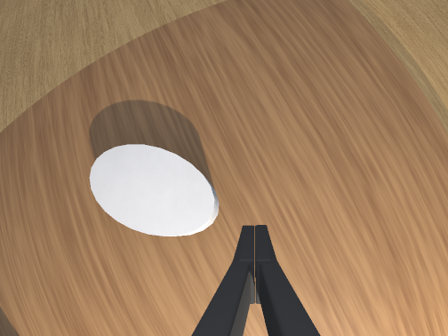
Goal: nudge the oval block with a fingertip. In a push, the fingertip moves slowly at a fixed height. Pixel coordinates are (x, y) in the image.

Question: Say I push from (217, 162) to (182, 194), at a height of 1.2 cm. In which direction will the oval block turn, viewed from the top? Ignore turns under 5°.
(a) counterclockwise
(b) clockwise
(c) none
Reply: b
